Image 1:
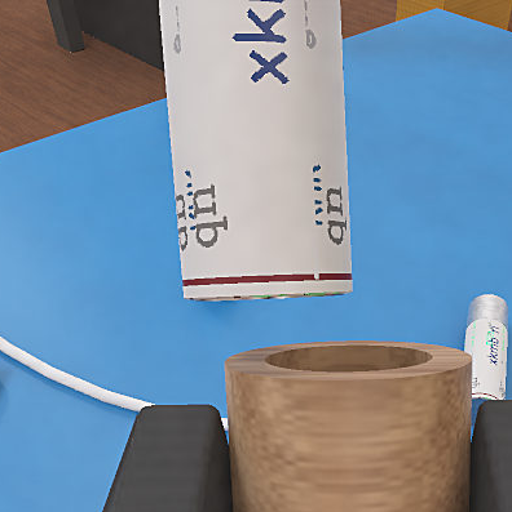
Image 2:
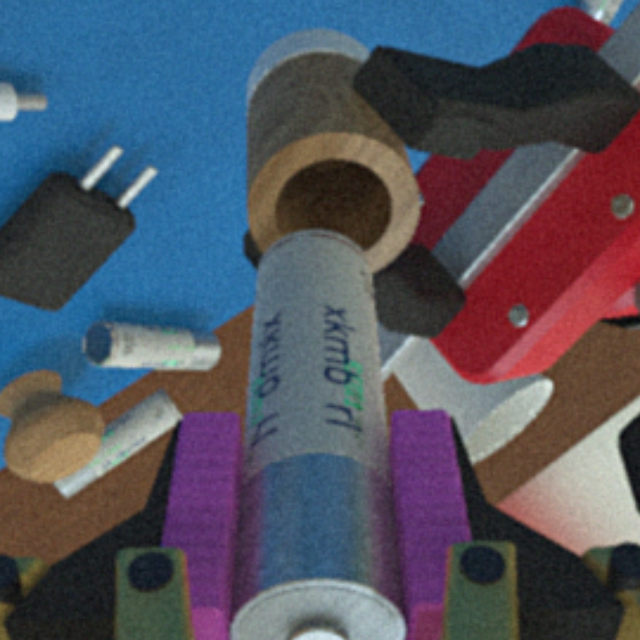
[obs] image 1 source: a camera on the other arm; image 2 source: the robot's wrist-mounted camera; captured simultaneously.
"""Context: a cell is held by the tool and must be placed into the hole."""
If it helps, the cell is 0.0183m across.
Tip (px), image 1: x=269, y=297
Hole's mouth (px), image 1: x=348, y=356
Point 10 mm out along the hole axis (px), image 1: x=347, y=268
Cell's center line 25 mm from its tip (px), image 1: x=254, y=56
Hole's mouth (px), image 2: x=334, y=212
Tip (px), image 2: x=314, y=277
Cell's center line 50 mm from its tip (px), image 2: x=317, y=522
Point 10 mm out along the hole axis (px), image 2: x=339, y=245
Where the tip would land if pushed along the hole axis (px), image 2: x=311, y=253
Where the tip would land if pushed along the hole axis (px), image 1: x=272, y=359

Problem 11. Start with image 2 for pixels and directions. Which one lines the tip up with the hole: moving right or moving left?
Right

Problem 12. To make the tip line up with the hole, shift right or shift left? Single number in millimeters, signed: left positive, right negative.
-4.5

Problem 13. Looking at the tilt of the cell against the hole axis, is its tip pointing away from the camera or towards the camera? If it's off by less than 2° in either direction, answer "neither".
neither

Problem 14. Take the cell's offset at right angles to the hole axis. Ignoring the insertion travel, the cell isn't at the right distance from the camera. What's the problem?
It's too far from the camera.

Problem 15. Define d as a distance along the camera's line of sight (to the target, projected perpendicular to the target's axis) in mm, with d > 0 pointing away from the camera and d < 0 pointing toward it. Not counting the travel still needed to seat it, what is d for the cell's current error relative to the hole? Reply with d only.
7.4

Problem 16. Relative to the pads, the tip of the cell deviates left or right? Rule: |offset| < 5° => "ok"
ok
